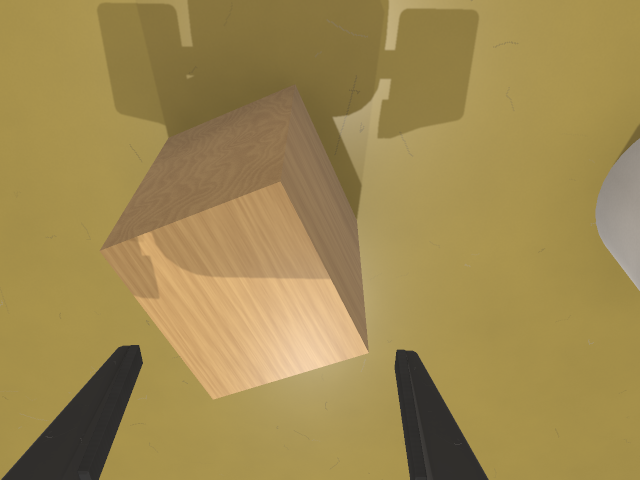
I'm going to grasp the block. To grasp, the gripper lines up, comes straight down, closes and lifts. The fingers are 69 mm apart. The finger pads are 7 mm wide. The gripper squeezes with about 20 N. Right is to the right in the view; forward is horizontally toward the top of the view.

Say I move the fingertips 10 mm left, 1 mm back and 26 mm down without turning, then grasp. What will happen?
It's held firmly, and lifts cleanly.
